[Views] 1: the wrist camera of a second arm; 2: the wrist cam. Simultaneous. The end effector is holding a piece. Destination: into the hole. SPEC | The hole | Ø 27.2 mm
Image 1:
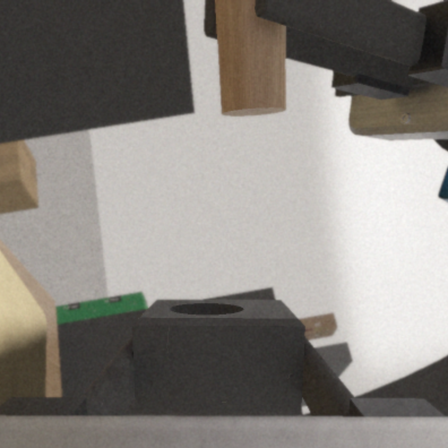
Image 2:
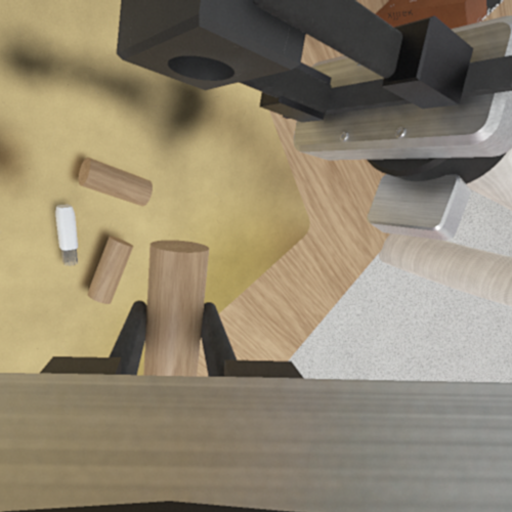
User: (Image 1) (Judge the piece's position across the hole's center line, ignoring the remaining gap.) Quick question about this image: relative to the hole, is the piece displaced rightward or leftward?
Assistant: It's displaced rightward.
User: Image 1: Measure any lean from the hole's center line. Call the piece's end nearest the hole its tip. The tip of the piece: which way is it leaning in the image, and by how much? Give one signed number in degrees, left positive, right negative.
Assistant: -4°
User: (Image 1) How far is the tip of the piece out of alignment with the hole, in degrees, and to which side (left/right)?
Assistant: 4 degrees, right
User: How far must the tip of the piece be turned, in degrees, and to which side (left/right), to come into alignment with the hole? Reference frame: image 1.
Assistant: 4 degrees, left
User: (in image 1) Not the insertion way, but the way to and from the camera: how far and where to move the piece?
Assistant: 10.9 mm closer to the camera
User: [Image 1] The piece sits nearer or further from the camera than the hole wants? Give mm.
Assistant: Further, 10.9 mm.
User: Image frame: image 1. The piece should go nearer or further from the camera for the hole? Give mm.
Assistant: Nearer, 10.9 mm.
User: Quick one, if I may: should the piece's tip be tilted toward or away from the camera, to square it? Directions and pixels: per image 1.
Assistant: Toward
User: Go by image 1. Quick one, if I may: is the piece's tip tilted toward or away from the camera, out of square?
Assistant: Away
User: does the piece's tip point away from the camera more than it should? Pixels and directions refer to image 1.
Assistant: yes
